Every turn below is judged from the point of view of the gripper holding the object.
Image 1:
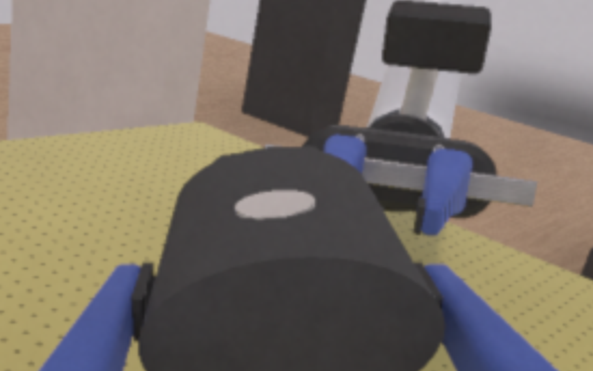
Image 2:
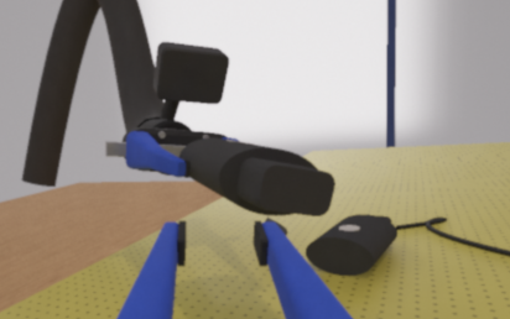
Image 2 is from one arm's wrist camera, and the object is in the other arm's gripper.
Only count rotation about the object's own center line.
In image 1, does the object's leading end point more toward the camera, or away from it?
away
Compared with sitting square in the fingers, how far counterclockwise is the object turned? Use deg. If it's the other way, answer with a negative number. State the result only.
6
